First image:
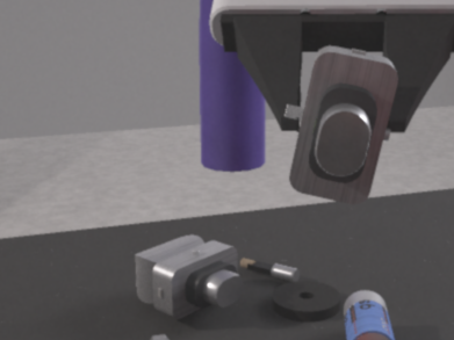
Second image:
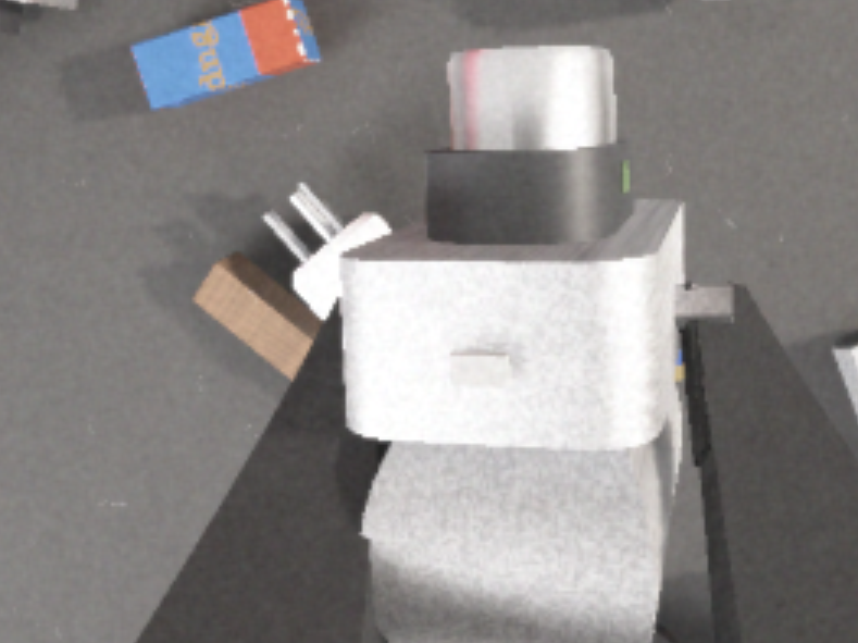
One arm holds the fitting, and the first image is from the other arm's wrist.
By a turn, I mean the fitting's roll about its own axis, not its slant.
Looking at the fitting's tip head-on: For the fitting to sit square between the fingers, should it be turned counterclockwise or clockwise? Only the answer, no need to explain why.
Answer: Counterclockwise
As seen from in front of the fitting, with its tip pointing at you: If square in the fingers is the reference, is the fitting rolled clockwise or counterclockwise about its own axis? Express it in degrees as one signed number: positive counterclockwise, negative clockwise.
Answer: -12
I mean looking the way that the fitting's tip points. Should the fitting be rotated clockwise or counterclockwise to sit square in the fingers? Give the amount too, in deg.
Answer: Clockwise, 12°
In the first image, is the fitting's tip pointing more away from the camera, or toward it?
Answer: Toward
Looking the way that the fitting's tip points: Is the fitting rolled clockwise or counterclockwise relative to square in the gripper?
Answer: Counterclockwise
